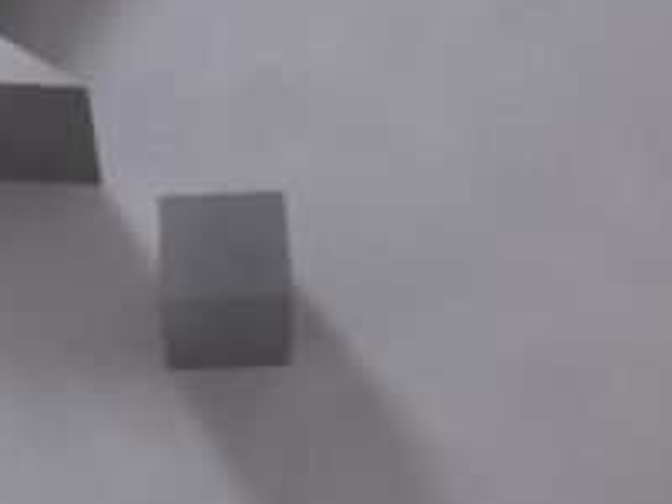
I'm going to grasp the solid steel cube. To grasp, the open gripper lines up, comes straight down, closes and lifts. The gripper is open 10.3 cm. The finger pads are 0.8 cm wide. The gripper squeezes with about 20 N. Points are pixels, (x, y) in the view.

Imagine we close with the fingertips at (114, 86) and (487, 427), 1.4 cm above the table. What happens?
It slips out as the fingers close.
